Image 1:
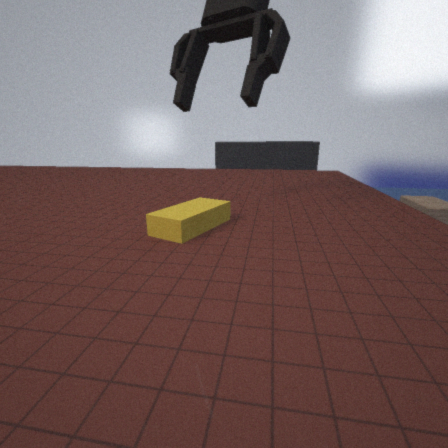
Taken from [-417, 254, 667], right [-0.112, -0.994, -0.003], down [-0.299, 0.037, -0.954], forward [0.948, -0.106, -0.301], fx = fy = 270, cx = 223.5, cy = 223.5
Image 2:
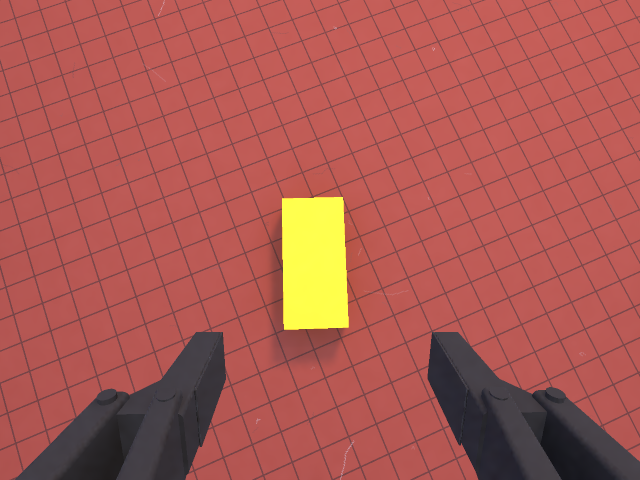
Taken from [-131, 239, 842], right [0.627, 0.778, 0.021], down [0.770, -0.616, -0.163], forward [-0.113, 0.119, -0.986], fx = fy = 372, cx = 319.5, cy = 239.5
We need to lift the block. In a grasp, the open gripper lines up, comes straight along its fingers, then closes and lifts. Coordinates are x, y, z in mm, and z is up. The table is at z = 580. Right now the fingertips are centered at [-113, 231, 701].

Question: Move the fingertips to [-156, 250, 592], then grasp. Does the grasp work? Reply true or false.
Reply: true

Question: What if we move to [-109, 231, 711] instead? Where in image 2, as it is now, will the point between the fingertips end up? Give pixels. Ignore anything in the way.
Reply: [335, 368]

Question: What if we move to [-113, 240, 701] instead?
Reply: [345, 339]

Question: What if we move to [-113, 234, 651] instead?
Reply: [327, 337]

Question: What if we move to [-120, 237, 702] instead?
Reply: [328, 330]
